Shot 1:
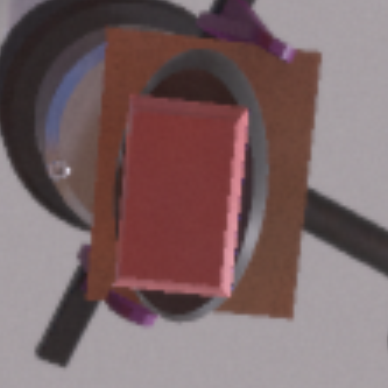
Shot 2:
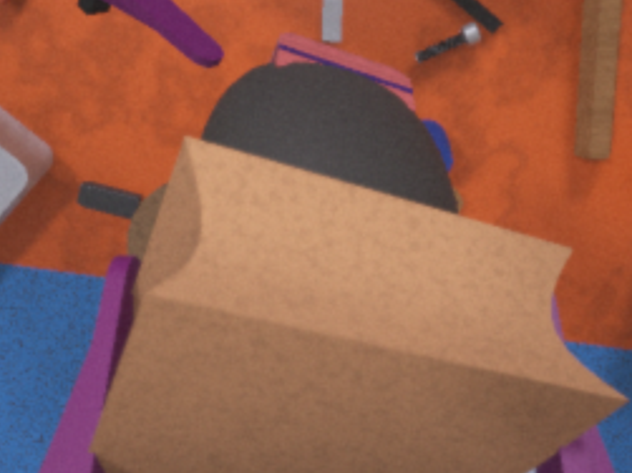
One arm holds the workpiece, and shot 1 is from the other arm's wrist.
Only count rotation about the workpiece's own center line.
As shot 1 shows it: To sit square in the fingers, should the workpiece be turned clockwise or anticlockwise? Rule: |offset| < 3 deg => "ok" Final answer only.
clockwise
